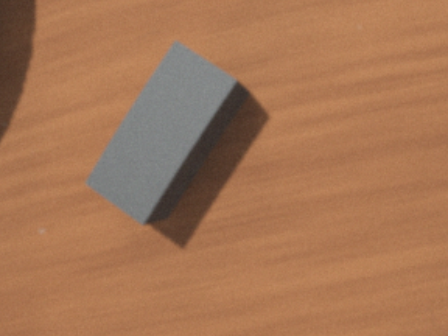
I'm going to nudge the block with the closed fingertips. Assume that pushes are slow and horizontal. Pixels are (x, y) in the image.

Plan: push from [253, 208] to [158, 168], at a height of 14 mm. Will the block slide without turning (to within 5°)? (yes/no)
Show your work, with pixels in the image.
In the image, it goes mostly left.
The center of mass is at [170, 134].
The push's line passes below the center of mass.
Pushing left, below the center of mass, turns it clockwise.
Answer: no
